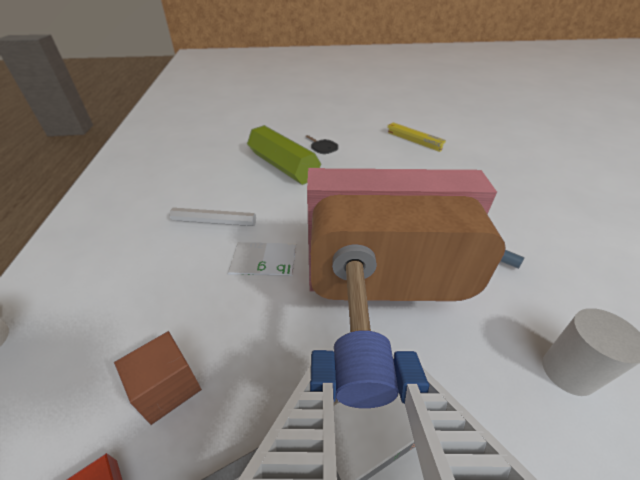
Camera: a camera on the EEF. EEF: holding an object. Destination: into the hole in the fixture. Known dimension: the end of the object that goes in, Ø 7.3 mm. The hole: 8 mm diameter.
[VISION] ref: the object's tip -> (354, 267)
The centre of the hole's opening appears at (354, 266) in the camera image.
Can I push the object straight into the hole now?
Yes. It's lined up and straight, so guide it straight in.

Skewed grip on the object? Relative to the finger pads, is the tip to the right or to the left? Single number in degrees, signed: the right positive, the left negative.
0

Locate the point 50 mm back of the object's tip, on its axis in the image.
(365, 383)

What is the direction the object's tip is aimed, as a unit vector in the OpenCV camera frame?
[0.01, -0.66, 0.75]

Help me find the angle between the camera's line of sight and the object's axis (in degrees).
47°

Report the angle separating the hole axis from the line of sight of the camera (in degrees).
47°

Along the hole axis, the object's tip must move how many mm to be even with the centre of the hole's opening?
0.2 mm

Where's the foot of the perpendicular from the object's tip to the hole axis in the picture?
(354, 266)

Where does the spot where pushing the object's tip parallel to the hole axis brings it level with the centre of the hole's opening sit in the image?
(354, 266)

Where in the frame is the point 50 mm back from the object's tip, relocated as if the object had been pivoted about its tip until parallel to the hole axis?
(365, 383)
